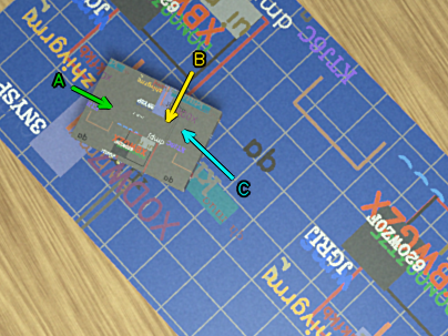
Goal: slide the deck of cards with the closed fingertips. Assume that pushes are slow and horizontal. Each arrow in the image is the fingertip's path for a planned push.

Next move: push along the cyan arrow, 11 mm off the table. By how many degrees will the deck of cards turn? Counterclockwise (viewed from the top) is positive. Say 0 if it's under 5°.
14
